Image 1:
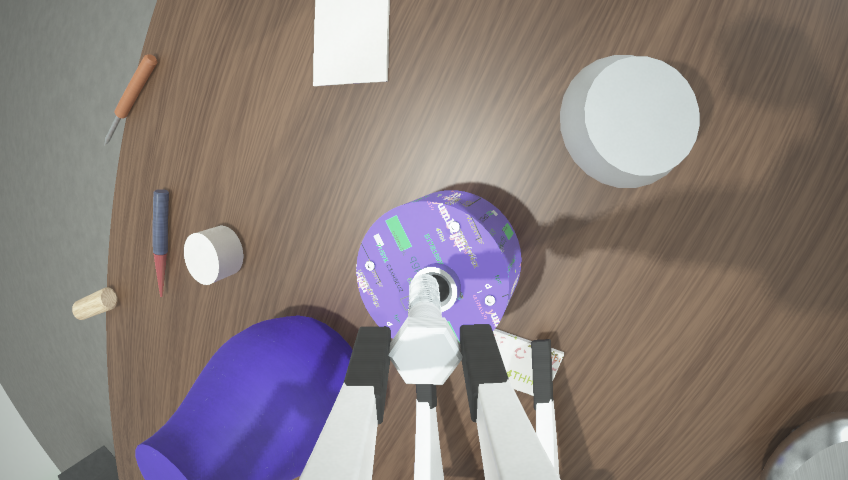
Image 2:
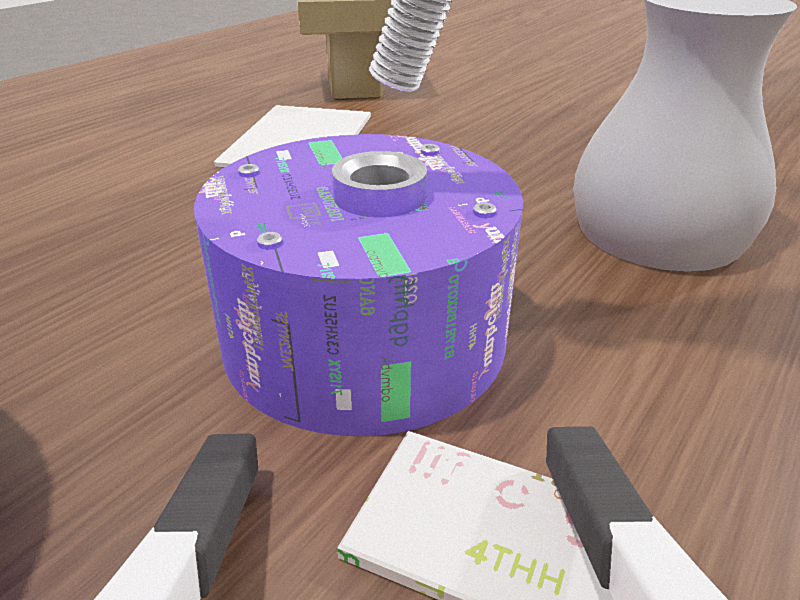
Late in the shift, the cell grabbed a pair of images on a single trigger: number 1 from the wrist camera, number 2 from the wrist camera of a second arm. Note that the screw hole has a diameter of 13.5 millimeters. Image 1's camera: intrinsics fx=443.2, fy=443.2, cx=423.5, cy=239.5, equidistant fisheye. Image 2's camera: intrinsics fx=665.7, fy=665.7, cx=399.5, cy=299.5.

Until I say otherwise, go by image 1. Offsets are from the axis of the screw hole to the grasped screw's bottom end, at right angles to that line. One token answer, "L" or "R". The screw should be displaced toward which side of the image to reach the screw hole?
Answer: L
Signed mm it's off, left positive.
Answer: -1.8 mm
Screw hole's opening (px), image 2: (379, 169)
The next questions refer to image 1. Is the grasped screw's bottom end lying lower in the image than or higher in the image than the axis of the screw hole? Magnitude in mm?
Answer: Higher, 7.7 mm
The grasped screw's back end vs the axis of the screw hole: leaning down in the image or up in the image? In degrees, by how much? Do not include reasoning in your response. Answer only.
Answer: Down, 1°
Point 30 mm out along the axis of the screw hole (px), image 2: (377, 28)
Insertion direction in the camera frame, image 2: [0.00, 0.82, 0.57]
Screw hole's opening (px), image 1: (433, 290)
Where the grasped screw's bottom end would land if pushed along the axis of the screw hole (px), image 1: (437, 274)
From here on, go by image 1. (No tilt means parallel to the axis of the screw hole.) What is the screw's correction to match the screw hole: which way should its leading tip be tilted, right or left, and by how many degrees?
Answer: Right, 20 degrees
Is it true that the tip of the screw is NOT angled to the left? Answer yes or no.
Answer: no
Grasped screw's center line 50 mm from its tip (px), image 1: (425, 346)
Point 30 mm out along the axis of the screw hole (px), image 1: (409, 315)
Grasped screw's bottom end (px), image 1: (424, 287)
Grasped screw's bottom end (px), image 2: (393, 78)
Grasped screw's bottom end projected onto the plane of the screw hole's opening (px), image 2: (394, 156)
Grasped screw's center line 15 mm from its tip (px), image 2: (418, 11)
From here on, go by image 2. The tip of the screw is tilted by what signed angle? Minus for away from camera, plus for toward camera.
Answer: -5°
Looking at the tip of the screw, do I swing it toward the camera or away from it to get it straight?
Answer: Toward
